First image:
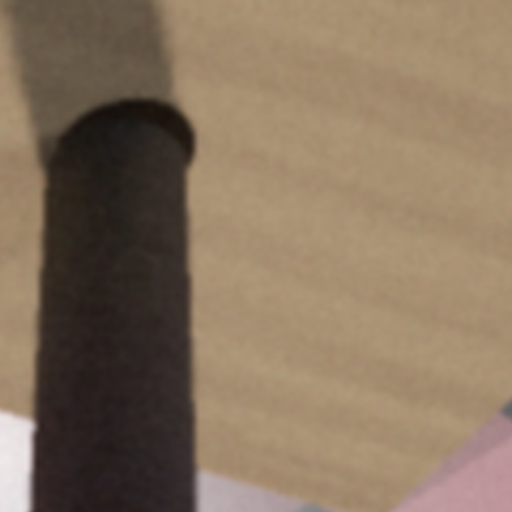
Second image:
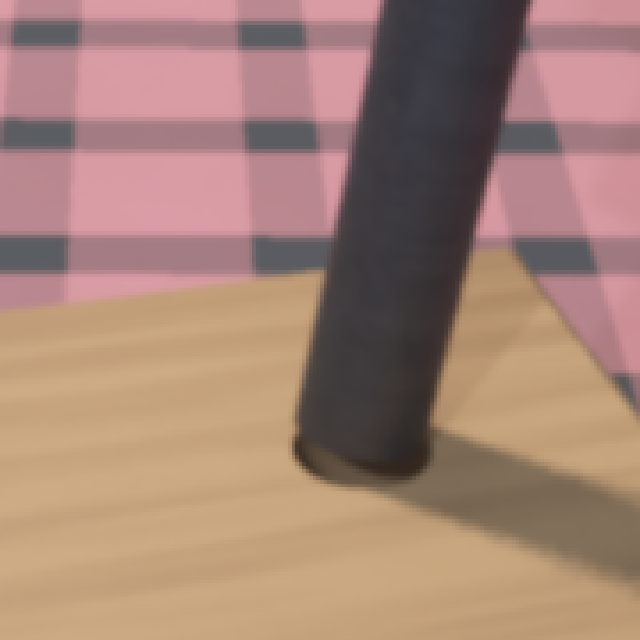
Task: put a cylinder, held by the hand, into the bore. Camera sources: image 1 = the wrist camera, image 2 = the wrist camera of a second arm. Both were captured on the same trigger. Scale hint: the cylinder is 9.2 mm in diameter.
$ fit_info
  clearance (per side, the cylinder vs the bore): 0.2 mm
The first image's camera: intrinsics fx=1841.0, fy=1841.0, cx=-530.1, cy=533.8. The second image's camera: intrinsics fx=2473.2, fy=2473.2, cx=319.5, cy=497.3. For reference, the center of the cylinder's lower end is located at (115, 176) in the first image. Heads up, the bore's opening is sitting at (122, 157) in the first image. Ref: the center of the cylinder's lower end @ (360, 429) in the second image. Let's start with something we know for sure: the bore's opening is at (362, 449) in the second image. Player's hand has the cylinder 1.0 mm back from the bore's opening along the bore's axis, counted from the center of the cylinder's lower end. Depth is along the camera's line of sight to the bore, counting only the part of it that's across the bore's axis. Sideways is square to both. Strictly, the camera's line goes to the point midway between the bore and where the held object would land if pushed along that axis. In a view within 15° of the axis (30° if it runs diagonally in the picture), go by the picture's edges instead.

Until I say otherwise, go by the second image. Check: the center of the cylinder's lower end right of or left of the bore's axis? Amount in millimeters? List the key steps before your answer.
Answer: Tip at (360, 429), bore at (362, 449)
Gap along the axis ≈ 1.0 mm
Pushed straight in, it lands at (359, 441)
Its miss has a component of 3.1 px left
Scale that way ≈ 14.69 px/mm
Offset = 3.1 / 14.69 = 0.2 mm
Final answer: left, 0.2 mm

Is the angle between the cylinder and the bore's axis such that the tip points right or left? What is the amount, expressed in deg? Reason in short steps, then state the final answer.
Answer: Tip at (360, 429)
20 mm back along its center line: (421, 157)
If it were straight, that would be at (373, 164)
The difference has a component of 47.5 px right
At about 15.69 px/mm, that's 47.5 / 15.69 = 3.0 mm
Its tail end leans asin(3.0 / 20) = 9° that way, so its tip points left
Final answer: left, 9°

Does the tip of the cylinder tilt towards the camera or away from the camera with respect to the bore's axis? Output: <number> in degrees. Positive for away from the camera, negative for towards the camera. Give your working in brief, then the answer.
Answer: If it were straight, the cylinder would be seen about 57° from end-on
It's seen about 63° from end-on
Its tail end leans 63 - 57 = 6° away from the camera, so its tip points towards the camera
Final answer: -6

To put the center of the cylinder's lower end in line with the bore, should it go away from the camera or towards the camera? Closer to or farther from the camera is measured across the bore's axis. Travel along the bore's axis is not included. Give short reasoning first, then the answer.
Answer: The second image: tip at (360, 429), bore at (362, 449)
The first image: tip at (115, 176), bore at (122, 157)
Let g be the gap along the axis, d the offset away from the second image's camera, and s the offset to the right in the second image
s ≈ -0.2 mm
In the second image it looks 1.4 mm out along the axis: 0.83 g + 0.55 d = 1.4
In the first image it looks -0.8 mm across the axis (right is positive): -0.91 d - 0.42 s = -0.8
Solving: g = 1.0 mm, d = 1.0 mm
Final answer: towards
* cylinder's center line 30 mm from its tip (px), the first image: (111, 484)
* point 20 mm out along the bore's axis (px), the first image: (181, 357)
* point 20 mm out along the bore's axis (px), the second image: (375, 185)
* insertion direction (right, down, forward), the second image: [-0.03, 0.82, 0.57]
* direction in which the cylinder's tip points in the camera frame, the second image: [-0.19, 0.86, 0.48]
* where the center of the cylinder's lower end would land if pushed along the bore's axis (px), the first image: (112, 167)

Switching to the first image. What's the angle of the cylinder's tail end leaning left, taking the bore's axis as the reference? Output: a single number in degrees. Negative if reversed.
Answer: 9

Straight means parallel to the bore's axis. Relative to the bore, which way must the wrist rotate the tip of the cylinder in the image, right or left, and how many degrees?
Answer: Left, 9 degrees
